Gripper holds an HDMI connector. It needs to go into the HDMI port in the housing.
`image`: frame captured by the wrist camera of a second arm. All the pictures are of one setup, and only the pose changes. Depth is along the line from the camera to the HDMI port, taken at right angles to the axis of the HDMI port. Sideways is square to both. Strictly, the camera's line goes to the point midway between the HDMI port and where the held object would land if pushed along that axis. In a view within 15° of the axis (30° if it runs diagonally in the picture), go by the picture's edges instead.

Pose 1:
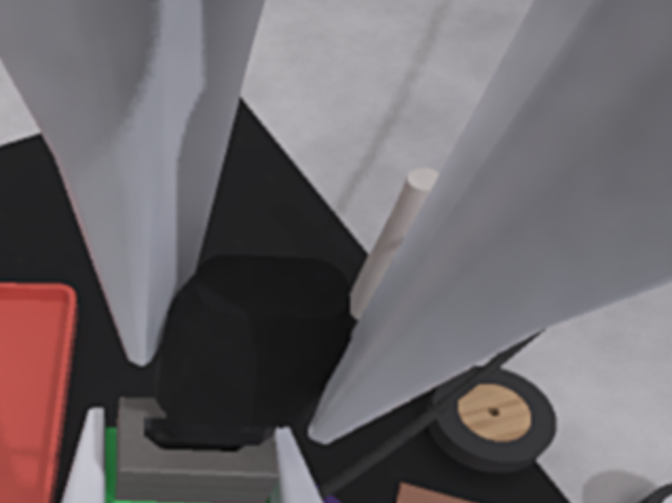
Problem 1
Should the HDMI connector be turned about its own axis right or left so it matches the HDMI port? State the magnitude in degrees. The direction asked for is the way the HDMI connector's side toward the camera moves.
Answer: right, 1°
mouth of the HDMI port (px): x=198, y=434

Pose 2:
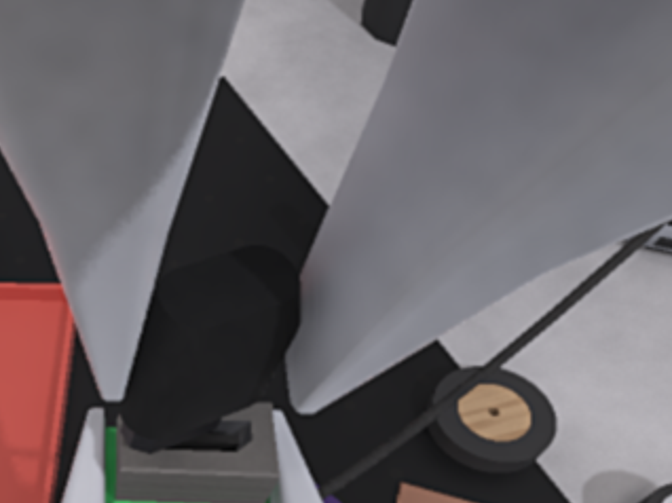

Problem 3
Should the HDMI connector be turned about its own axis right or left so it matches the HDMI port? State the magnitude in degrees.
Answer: left, 27°
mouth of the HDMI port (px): x=198, y=434

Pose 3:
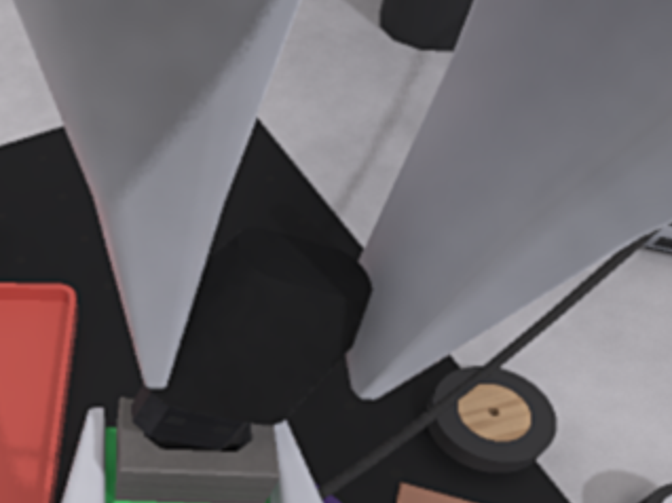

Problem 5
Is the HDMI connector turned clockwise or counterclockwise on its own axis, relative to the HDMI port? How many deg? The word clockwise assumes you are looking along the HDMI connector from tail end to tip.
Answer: counterclockwise, 1°

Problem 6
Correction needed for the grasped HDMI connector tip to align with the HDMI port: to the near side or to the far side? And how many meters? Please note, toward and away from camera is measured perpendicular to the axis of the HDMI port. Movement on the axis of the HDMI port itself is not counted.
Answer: far side, 0.0022 m
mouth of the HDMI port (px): x=198, y=434

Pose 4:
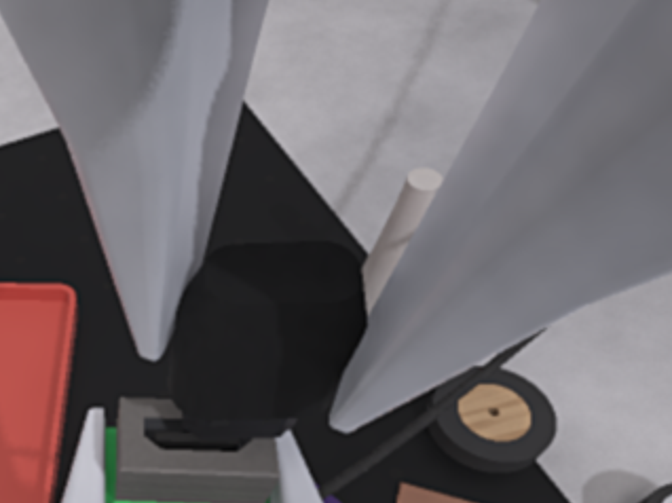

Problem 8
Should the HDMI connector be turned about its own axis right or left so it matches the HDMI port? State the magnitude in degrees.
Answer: left, 2°
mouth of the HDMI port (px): x=198, y=434
